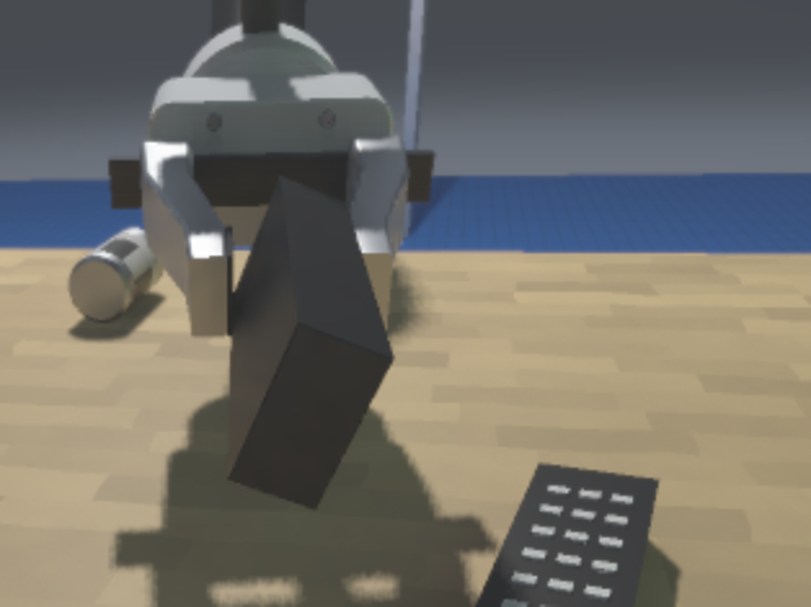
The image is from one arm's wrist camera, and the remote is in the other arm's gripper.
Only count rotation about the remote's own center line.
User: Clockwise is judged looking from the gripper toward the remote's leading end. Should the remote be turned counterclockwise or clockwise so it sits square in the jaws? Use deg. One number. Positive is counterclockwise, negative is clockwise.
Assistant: -22
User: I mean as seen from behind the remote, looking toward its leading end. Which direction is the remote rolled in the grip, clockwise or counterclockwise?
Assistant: Counterclockwise
